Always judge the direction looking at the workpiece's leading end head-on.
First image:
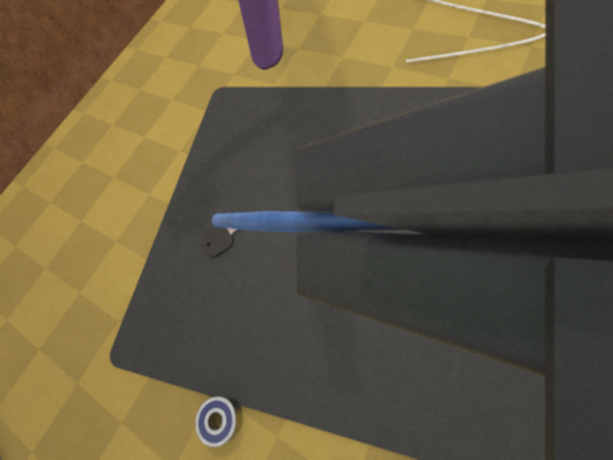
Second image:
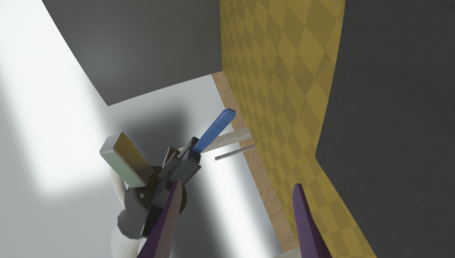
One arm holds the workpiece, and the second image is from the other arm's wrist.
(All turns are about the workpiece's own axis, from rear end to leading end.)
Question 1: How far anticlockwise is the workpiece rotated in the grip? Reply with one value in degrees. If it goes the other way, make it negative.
8
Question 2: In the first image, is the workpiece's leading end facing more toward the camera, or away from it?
away
